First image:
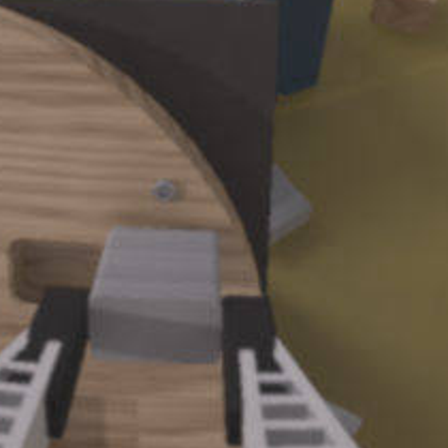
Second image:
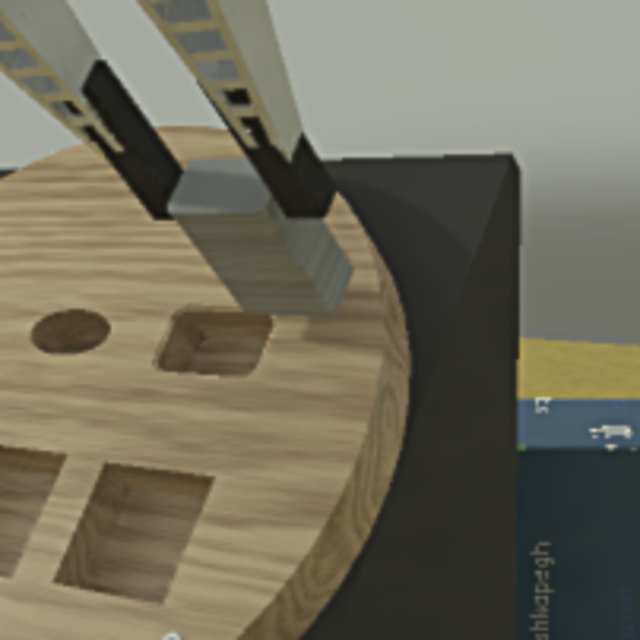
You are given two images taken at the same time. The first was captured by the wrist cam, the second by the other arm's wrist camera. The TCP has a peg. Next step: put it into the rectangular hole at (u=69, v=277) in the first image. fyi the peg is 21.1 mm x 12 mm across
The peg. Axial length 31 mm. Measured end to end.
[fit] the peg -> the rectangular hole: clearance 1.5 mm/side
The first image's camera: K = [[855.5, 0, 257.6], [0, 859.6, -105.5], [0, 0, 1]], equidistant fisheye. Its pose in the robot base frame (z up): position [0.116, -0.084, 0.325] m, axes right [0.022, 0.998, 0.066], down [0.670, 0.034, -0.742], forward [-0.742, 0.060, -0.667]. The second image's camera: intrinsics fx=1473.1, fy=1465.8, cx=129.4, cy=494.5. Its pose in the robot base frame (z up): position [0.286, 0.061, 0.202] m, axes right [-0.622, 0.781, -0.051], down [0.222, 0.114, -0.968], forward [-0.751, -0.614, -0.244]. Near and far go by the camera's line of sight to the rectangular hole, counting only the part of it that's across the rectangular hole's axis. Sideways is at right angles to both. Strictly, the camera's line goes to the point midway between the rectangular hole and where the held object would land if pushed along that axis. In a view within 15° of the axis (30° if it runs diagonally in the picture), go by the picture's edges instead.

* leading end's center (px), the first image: (163, 257)
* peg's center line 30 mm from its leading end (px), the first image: (155, 329)
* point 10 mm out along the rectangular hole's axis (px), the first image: (61, 299)
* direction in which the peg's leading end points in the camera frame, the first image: [-0.06, 0.01, 1.00]
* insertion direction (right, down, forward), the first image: [-0.06, -0.01, 1.00]
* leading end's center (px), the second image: (297, 289)
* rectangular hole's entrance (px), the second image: (213, 340)
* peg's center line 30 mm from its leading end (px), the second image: (227, 187)
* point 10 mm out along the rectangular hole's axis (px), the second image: (189, 312)
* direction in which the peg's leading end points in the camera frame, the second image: [0.49, 0.50, 0.72]
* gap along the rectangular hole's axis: 6.3 mm
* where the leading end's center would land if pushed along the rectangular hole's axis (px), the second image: (311, 308)
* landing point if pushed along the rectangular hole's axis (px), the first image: (164, 244)
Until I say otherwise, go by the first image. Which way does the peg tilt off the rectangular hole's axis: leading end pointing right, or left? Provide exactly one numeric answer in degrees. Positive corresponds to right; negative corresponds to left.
0
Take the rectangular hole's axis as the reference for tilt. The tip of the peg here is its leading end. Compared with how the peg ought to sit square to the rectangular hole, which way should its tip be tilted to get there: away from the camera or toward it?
Toward it
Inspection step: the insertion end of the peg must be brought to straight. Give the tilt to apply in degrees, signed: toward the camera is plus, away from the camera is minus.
2°
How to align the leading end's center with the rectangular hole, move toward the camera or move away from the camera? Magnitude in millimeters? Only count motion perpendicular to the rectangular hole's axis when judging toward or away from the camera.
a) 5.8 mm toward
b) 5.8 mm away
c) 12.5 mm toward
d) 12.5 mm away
d
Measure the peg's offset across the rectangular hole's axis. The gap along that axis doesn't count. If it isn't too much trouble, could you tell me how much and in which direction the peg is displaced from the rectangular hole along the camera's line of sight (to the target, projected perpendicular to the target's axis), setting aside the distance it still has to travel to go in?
12.5 mm toward the camera
